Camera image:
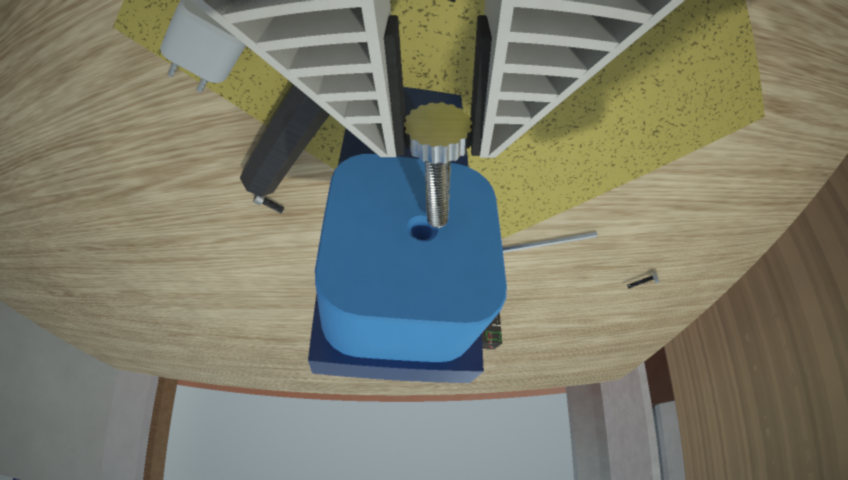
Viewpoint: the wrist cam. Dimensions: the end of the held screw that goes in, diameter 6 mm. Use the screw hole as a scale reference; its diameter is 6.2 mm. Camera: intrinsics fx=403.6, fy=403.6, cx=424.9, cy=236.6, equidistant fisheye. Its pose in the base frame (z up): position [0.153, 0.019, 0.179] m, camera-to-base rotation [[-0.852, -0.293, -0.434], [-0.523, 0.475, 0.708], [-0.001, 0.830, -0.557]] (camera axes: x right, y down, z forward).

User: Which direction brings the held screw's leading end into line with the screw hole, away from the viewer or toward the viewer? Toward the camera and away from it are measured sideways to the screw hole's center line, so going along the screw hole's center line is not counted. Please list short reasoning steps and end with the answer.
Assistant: Tip at (437, 219), screw hole at (422, 228)
Gap along the axis ≈ 2.9 mm
Pushed straight in, it lands at (435, 225)
Its miss has a component of 6.6 px away from the viewer
Scale that way ≈ 2.86 px/mm
Offset = 6.6 / 2.86 = 2.3 mm
=> toward

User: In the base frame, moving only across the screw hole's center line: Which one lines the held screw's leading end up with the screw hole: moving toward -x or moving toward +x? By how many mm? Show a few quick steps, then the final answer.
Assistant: Move to the right ≈ -3.3 mm, along [-0.90, -0.36, 0.25]
Move away from the viewer ≈ -2.3 mm, along [-0.23, -0.09, -0.97]
x: -3.3 × -0.9 + -2.3 × -0.23 = 3.5 mm
=> +x, 3.5 mm

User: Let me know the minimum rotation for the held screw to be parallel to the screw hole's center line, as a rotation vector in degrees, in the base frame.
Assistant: [1, 0, -11]

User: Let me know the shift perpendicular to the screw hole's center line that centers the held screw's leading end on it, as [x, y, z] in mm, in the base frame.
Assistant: [3.5, 1.4, 1.4]

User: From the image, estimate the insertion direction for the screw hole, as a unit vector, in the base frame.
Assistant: [-0.37, 0.93, 0.00]

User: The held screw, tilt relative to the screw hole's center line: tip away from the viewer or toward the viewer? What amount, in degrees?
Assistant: away, 4°

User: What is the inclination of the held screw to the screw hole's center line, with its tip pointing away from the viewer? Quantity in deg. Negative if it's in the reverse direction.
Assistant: 4

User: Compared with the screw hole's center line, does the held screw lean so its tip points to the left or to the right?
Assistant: right
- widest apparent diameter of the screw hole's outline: 22 px
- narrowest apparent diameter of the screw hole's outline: 18 px
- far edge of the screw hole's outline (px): (425, 219)
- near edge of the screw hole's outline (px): (419, 236)
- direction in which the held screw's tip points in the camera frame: [0.02, 0.54, 0.84]
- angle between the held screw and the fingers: 0°
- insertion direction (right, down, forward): [-0.17, 0.55, 0.82]
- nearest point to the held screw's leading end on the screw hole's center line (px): (424, 222)
